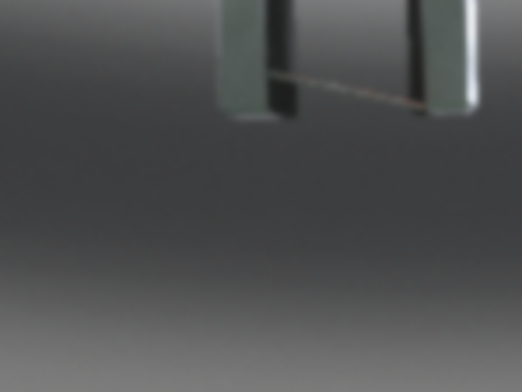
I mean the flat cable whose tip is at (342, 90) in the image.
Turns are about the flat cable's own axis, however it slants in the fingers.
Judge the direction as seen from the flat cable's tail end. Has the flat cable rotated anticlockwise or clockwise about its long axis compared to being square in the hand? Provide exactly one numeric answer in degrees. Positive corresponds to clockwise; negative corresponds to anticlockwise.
-14
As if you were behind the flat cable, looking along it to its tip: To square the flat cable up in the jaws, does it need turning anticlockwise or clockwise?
clockwise
